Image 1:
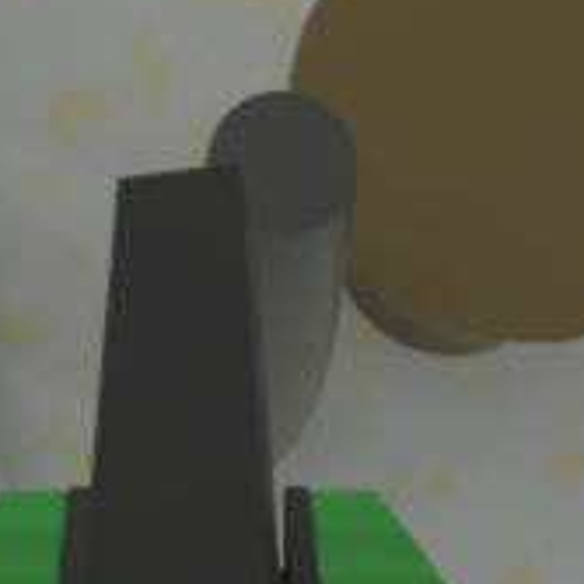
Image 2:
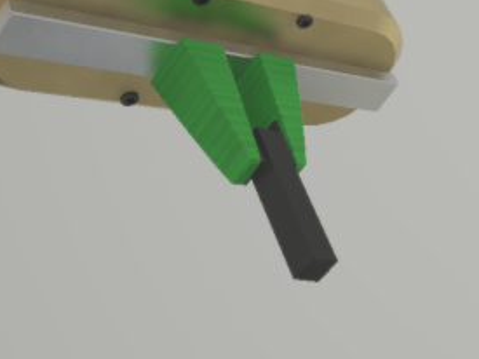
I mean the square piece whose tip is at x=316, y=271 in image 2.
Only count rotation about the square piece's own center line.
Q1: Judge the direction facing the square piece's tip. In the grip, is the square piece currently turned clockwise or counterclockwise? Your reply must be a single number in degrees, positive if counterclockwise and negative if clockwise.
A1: -8.1
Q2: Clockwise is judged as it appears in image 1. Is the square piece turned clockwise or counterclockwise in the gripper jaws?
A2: counterclockwise
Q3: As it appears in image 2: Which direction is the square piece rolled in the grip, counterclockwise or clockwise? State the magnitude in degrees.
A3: clockwise, 8.1°
